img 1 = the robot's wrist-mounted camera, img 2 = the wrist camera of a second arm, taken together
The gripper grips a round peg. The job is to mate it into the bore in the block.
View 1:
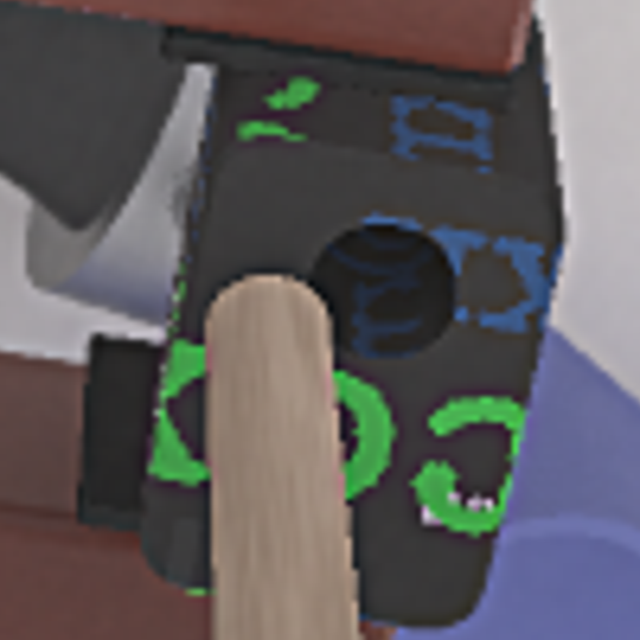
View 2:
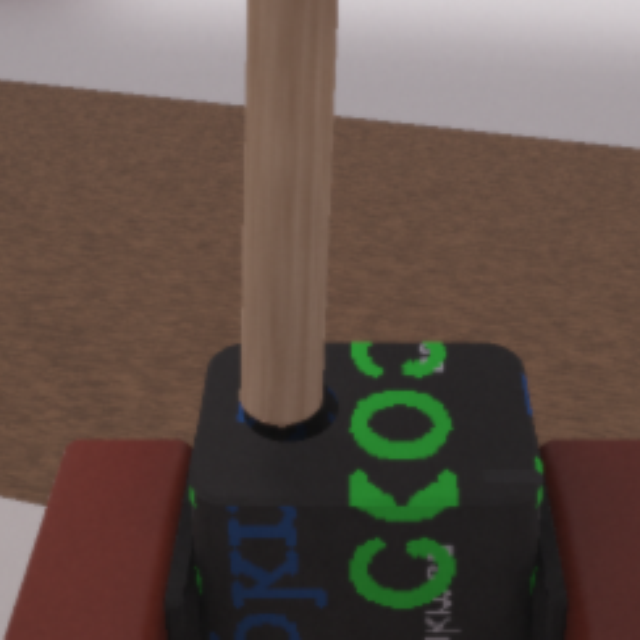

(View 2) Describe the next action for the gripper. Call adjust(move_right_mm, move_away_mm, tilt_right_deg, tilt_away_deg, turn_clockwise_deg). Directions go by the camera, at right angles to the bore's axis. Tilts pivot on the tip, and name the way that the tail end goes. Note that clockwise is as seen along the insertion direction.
adjust(0.8, 6.4, -3, -4, 0)
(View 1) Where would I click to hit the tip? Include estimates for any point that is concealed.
(266, 320)
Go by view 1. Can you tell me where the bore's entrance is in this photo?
(383, 292)
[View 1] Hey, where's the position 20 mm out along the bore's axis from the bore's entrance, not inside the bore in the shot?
(383, 492)
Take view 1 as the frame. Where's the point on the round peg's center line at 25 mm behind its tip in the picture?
(286, 622)
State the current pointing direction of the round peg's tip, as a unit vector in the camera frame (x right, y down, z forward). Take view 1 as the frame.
[-0.03, -0.35, 0.94]
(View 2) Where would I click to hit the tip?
(281, 406)
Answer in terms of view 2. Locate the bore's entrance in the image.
(290, 407)
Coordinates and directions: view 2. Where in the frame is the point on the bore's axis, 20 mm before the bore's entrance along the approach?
(284, 215)
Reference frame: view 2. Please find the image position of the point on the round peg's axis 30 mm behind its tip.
(291, 65)
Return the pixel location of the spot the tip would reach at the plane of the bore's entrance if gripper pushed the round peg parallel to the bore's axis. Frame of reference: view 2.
(283, 461)
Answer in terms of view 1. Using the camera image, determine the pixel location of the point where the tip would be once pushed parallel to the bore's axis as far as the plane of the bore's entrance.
(270, 267)
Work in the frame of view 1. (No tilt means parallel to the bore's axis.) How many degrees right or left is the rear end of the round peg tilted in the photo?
4° right.
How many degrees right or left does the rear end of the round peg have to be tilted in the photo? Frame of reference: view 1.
4° left.
